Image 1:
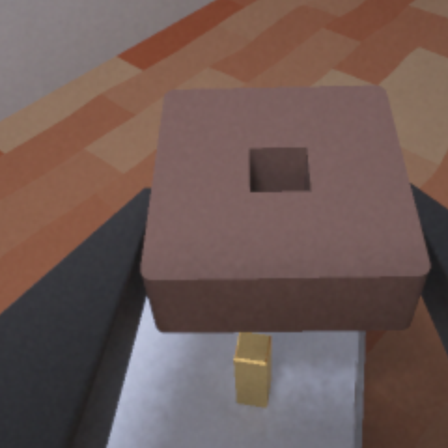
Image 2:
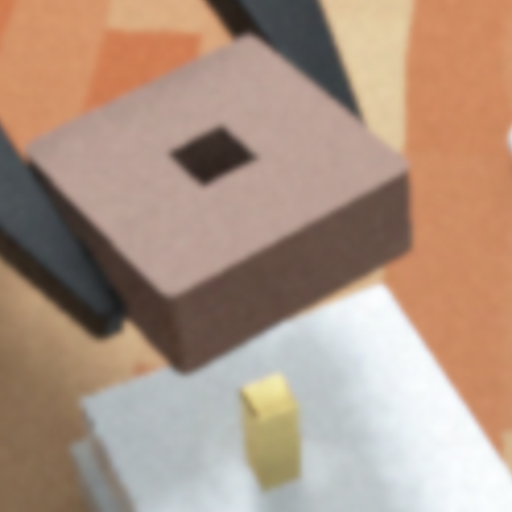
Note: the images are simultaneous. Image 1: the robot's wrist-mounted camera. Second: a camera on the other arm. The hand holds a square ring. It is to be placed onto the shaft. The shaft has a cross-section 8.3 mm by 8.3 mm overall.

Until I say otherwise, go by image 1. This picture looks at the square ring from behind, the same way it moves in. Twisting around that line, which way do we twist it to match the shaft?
Clockwise.
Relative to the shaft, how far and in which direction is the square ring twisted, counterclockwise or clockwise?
It's twisted 10° counterclockwise.
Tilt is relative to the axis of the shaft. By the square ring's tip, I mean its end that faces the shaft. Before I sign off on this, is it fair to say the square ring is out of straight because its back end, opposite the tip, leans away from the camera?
No
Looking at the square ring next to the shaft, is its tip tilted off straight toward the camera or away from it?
Its tip is tilted off away from the camera.
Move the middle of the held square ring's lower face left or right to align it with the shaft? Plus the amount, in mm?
left, 5.9 mm
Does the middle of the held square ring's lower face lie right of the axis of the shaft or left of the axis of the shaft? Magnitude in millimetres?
right, 5.9 mm
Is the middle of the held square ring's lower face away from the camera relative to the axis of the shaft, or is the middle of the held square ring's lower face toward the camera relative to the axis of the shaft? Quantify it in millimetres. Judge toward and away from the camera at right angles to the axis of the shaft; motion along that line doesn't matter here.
toward, 0.6 mm
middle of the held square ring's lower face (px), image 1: x=277, y=227
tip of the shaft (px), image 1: x=252, y=346
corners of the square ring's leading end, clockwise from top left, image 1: x=174, y=148, x=374, y=144, x=413, y=331, x=153, y=334
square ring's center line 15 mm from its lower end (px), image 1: x=278, y=178
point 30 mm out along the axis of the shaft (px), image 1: x=250, y=273
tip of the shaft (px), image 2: x=268, y=395
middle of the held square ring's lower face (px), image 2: x=224, y=236
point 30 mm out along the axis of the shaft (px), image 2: x=261, y=286
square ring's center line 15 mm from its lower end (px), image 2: x=214, y=167
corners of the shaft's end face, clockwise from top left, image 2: x=242, y=388, x=278, y=375, x=294, y=402, x=258, y=416
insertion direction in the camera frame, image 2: [0.10, 0.64, 0.76]
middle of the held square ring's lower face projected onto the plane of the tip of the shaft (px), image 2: x=240, y=408
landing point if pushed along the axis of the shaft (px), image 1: x=276, y=348
